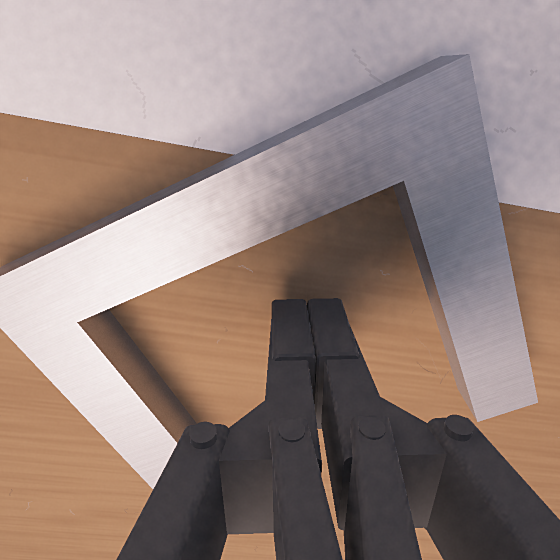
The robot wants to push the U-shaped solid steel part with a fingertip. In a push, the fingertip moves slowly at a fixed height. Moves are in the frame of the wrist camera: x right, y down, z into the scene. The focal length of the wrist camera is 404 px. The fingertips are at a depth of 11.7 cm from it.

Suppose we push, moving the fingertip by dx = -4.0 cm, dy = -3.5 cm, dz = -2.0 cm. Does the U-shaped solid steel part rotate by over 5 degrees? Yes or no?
No
